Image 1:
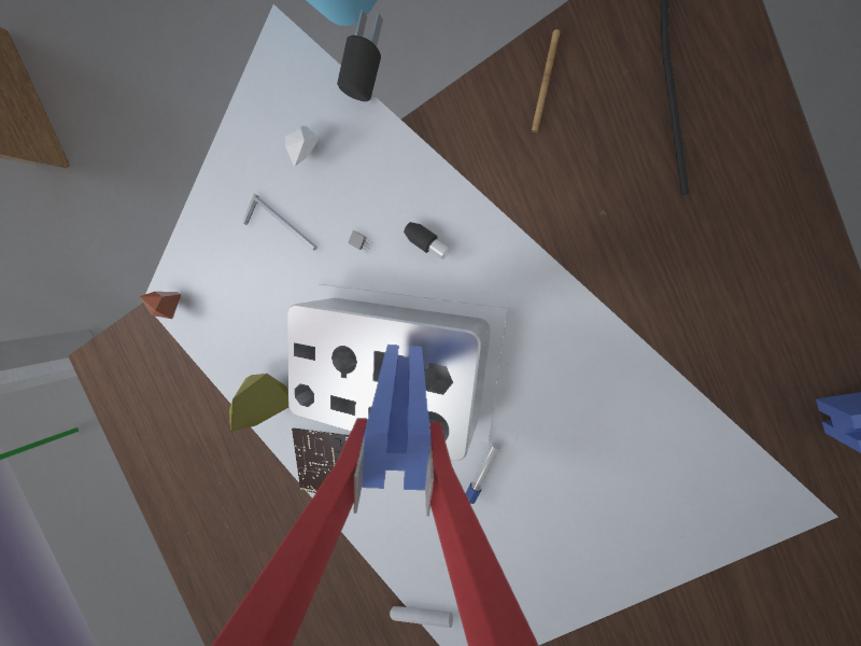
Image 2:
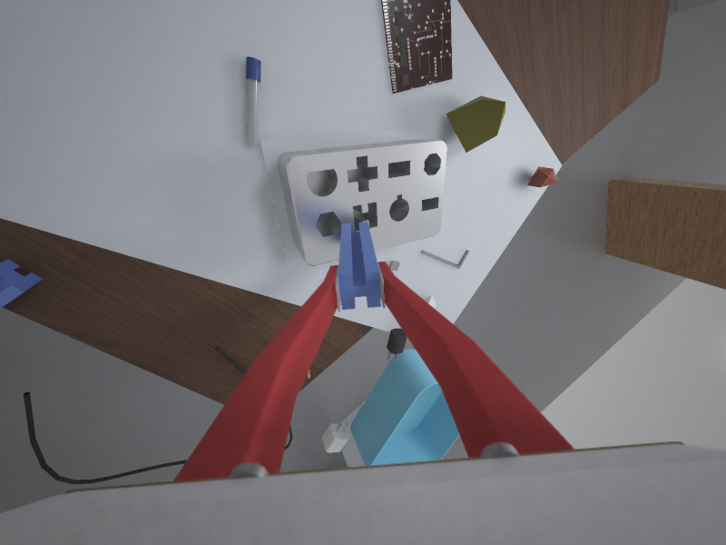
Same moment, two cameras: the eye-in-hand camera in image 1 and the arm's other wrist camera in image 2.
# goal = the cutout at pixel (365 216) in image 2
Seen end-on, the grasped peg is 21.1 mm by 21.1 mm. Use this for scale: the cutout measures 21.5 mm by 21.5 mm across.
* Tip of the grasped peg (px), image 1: (403, 361)
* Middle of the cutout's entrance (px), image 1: (388, 369)
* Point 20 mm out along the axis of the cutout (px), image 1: (373, 379)
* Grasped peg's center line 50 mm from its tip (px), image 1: (400, 400)
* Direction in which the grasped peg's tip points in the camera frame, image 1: [-0.04, -0.24, 0.97]
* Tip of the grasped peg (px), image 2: (355, 235)
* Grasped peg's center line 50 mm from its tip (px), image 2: (357, 258)
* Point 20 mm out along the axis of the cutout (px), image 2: (376, 222)
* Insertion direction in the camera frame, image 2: [-0.40, -0.41, 0.82]
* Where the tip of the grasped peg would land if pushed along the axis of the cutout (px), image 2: (351, 232)
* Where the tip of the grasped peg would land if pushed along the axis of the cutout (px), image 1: (408, 357)

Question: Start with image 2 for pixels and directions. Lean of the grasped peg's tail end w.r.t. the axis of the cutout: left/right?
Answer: Left

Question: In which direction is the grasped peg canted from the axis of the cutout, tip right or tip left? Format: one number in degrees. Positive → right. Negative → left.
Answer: +21

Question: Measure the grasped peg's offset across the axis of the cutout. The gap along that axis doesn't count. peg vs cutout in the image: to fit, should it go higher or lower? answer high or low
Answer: high

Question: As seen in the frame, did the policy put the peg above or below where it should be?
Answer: Below

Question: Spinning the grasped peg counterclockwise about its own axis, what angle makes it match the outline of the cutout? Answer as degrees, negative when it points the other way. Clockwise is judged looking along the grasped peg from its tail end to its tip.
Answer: +1
